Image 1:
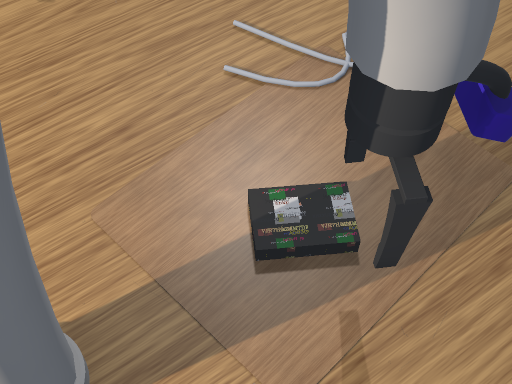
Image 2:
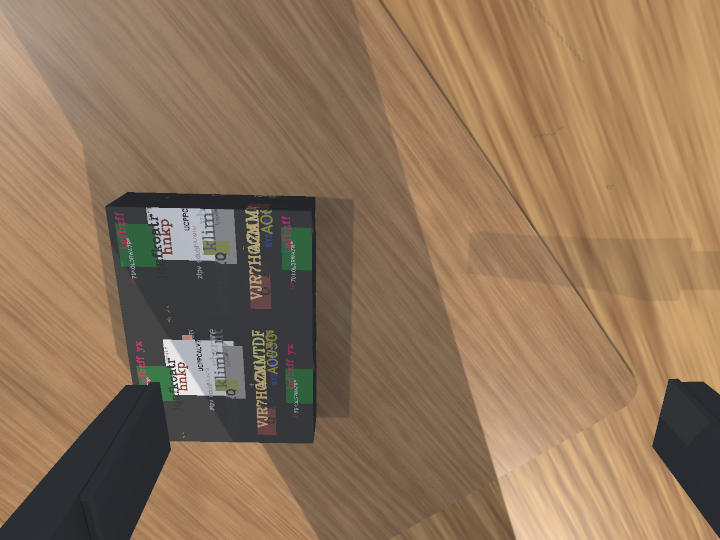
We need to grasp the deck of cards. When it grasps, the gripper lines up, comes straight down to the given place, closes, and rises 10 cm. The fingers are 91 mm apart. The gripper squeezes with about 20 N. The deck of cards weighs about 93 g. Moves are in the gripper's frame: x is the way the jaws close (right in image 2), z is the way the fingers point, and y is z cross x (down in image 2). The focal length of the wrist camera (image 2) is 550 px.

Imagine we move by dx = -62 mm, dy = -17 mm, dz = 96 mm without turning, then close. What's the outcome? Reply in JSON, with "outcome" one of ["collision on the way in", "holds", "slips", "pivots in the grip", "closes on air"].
{"outcome": "holds"}

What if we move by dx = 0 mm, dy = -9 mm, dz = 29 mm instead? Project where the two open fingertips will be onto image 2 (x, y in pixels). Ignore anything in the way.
[201, 302] and [602, 300]

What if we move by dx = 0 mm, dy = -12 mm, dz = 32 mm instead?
[203, 286] and [598, 283]

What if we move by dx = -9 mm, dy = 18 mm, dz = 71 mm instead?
[217, 322] and [504, 320]

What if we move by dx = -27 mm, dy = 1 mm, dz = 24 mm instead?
[80, 353] and [482, 351]

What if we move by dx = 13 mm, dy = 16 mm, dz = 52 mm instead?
[279, 349] and [600, 347]

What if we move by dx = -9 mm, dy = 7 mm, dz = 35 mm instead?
[180, 351] and [545, 348]
